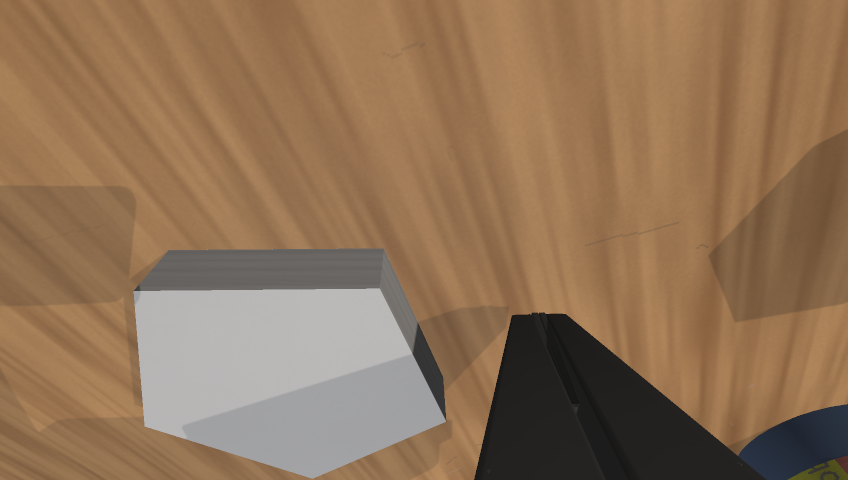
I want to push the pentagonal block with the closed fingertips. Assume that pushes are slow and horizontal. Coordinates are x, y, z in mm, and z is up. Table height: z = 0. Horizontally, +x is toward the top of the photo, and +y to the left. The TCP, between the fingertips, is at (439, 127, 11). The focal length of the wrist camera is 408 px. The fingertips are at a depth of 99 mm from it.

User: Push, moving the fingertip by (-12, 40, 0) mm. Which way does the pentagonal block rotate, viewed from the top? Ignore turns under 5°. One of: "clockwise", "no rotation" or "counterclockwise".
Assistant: no rotation

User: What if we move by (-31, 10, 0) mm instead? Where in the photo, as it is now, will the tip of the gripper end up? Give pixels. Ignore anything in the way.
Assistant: (485, 402)

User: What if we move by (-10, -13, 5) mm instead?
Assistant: (588, 368)
